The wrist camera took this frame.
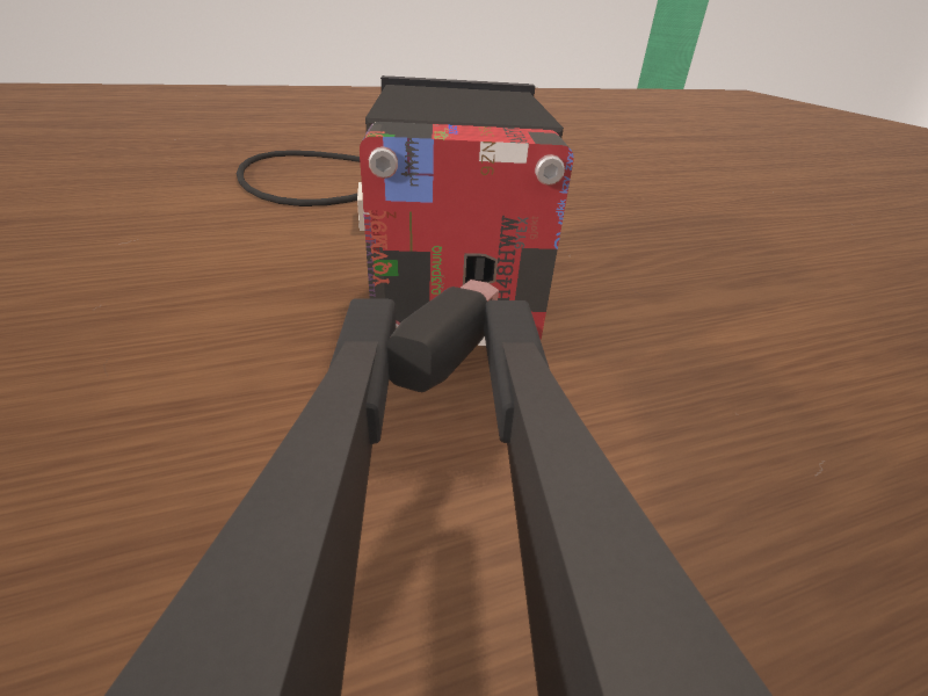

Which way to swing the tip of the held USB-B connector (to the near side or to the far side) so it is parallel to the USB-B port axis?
near side

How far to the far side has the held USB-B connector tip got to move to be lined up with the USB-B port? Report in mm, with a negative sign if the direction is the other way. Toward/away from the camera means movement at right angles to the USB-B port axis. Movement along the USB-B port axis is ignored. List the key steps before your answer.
Tip at [483, 297], USB-B port at [480, 270]
Gap along the axis ≈ 14.4 mm
Pushed straight in, it lands at [479, 270]
Its miss has a component of 0.3 px to the far side
Scale that way ≈ 3.34 px/mm
Offset = 0.3 / 3.34 = 0.1 mm
So: -0.1

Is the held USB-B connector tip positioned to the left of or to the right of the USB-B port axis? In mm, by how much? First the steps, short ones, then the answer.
Tip at [483, 297], USB-B port at [480, 270]
Gap along the axis ≈ 14.4 mm
Pushed straight in, it lands at [479, 270]
Its miss has a component of 0.2 px left
Scale that way ≈ 3.72 px/mm
Offset = 0.2 / 3.72 = 0.1 mm
So: left, 0.1 mm

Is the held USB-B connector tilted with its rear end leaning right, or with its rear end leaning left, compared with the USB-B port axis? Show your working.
Tip at [483, 297]
30 mm back along its center line: [429, 345]
If it were straight, that would be at [495, 375]
The difference has a component of 60.0 px left
At about 5.15 px/mm, that's 60.0 / 5.15 = 11.7 mm
Its rear end leans asin(11.7 / 30) = 23° that way, so its tip points right
So: left
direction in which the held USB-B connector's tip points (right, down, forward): [0.38, -0.40, 0.83]
